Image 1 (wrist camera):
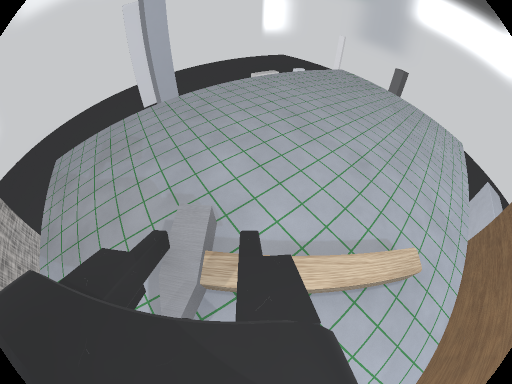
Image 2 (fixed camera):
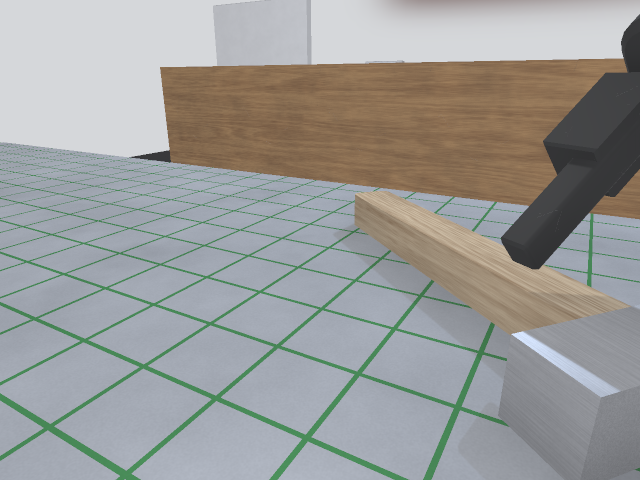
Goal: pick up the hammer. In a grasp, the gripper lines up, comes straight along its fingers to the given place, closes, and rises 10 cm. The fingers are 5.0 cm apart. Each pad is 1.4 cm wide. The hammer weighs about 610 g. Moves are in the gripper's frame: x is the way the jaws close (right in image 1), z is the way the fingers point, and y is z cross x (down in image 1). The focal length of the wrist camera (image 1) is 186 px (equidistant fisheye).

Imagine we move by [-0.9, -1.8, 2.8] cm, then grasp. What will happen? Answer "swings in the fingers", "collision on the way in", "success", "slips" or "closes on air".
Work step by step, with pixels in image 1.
Open fingertips: [169, 204] and [228, 203]
Their height above the table: 3.2 cm
Way in: clear.
The fingers overlap it by 0.3 cm from their tips.
They meet a corner or a slope.
That's too steep for friction to hold.
Answer: slips
